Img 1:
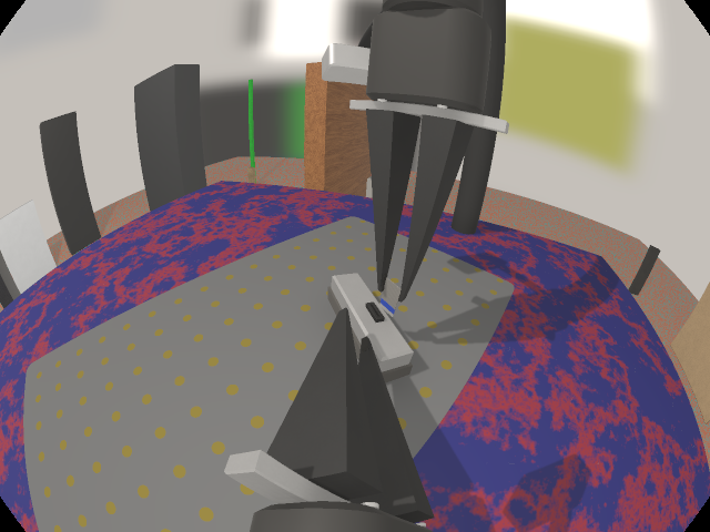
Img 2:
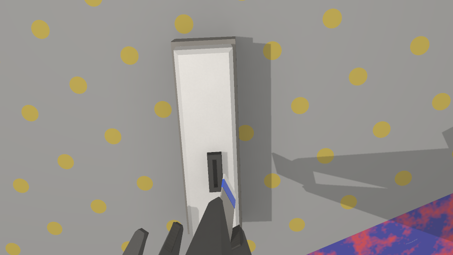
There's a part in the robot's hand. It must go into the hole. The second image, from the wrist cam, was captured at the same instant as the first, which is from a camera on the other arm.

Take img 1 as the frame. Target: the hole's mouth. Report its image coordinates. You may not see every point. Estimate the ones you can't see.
(375, 309)
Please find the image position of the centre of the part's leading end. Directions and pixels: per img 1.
(386, 311)
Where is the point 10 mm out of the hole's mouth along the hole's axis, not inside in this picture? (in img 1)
(377, 300)
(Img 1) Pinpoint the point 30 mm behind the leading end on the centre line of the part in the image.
(393, 286)
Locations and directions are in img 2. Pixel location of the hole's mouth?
(215, 174)
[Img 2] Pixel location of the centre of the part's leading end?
(229, 184)
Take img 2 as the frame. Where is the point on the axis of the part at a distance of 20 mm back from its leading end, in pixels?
(226, 213)
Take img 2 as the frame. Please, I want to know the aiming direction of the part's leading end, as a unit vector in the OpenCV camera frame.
[0.09, -0.52, 0.85]
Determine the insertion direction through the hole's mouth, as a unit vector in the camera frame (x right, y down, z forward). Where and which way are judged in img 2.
[-0.05, -0.32, 0.94]
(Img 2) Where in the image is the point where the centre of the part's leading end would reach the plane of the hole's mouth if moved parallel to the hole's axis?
(229, 182)
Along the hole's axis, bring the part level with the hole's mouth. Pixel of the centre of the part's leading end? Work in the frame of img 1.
(385, 312)
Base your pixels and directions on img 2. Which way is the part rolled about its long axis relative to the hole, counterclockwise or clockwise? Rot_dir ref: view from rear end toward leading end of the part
Counterclockwise
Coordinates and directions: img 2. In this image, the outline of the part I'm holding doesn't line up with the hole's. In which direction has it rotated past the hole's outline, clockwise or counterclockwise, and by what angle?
Counterclockwise, 20°.
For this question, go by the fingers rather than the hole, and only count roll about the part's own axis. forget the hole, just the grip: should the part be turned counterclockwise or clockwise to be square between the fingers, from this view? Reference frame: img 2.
counterclockwise
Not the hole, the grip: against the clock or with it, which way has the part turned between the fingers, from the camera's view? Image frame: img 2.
with
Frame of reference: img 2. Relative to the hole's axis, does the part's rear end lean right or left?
Left
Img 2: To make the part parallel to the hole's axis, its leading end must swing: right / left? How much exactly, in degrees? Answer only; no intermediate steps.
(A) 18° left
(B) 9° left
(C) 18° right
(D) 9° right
B
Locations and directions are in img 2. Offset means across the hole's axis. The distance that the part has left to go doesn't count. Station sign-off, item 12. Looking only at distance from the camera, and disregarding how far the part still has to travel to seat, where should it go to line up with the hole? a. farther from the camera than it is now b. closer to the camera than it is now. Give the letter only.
b
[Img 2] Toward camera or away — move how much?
5.6 mm toward the camera.
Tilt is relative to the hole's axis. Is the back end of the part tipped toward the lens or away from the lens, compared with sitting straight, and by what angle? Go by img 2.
Away from the lens, 12°
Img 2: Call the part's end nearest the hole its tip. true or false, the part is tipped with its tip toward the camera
true
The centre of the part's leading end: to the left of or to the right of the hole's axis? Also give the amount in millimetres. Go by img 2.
Right, 6.6 mm
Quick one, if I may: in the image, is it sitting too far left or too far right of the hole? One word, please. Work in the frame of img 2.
right
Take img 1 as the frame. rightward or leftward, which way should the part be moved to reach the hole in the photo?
leftward
